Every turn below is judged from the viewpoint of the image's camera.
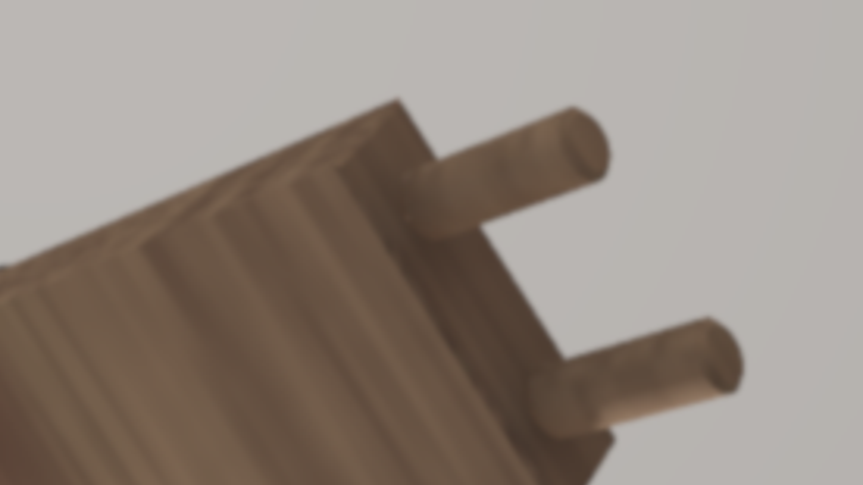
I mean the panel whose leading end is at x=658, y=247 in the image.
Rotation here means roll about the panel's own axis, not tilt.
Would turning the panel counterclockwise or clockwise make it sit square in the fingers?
clockwise

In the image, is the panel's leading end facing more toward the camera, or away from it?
toward
